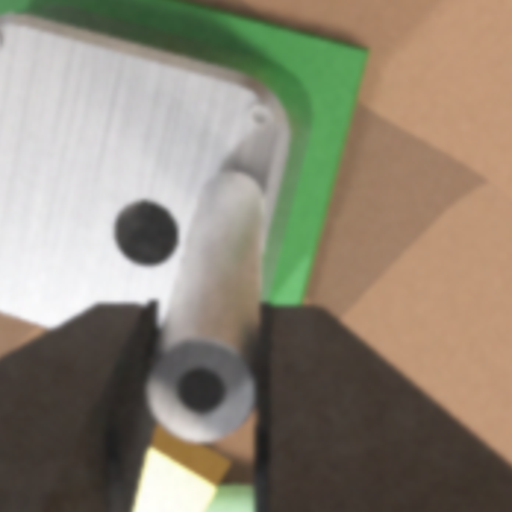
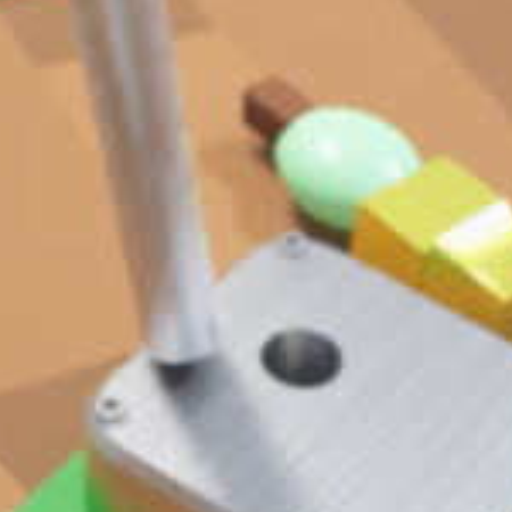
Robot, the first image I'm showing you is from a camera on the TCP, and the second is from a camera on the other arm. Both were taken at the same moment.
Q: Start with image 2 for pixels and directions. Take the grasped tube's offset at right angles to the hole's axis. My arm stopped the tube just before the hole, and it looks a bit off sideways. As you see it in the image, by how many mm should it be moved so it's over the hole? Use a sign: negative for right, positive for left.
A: -16.7 mm
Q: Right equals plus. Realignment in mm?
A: 16.7 mm
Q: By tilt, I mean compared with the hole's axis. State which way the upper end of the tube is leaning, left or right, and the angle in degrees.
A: Left, 12 degrees
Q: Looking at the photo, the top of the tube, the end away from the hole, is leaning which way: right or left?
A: left
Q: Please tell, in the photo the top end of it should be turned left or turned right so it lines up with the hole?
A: right
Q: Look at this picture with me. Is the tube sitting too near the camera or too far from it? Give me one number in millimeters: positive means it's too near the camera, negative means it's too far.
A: +1.6 mm
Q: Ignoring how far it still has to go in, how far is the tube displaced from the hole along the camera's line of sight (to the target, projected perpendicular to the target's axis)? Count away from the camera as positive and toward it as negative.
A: -1.6 mm
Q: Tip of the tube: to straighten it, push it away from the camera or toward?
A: Away
